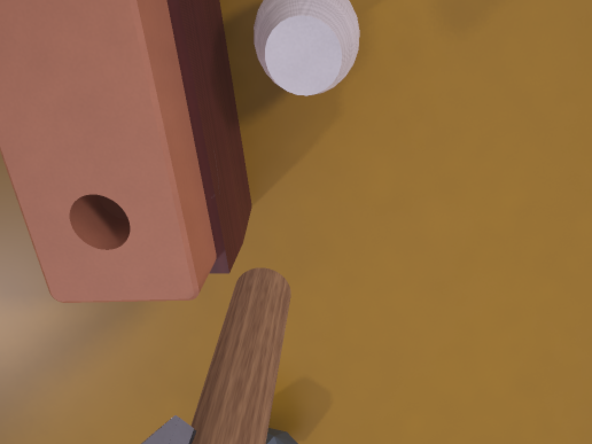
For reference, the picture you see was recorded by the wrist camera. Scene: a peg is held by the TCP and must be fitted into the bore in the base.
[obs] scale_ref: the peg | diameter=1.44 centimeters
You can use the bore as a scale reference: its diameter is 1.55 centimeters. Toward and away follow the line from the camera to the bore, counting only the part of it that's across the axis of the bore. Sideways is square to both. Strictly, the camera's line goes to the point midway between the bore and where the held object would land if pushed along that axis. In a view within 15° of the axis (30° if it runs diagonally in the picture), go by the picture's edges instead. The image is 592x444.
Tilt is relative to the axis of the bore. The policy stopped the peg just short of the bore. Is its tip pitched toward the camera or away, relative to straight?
Its tip is pitched away from the camera.

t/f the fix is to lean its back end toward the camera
false

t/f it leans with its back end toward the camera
true

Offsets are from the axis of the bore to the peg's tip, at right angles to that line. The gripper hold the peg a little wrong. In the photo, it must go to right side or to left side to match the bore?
Left side

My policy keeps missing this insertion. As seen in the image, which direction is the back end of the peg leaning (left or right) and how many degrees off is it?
Right, 2 degrees

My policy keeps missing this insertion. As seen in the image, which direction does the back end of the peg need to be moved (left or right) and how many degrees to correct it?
Left, 2 degrees

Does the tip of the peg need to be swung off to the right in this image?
Yes.
